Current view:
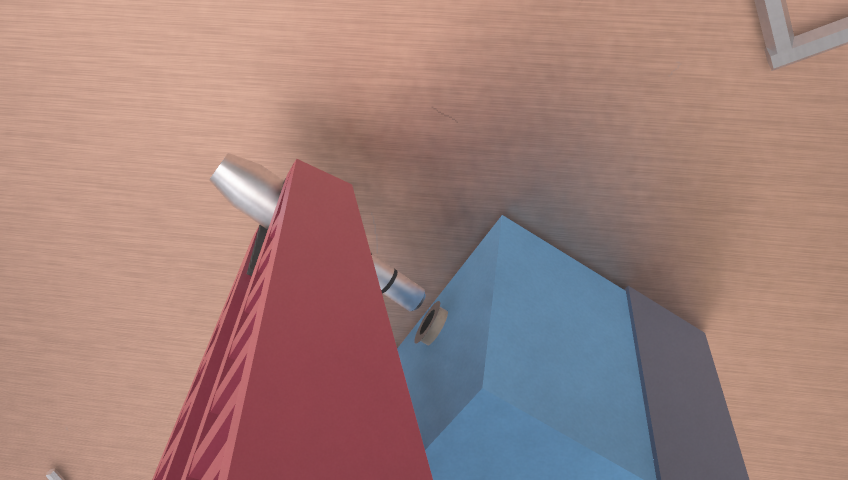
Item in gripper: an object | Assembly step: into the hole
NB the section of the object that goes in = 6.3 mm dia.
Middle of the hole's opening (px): [427, 322]
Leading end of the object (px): [419, 302]
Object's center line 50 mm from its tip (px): [238, 180]
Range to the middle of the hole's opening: 17.1 cm
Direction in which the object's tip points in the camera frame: [0.78, 0.55, 0.29]
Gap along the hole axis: 0.0039 m
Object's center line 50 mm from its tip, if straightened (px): [231, 192]
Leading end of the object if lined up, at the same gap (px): [413, 314]
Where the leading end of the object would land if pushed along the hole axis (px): [433, 310]

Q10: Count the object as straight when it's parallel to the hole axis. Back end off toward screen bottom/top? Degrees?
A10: Toward screen top, 3.5°

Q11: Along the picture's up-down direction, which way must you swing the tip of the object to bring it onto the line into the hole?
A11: Upward

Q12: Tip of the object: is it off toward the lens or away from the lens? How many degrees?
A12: Away from the lens, 8.6°
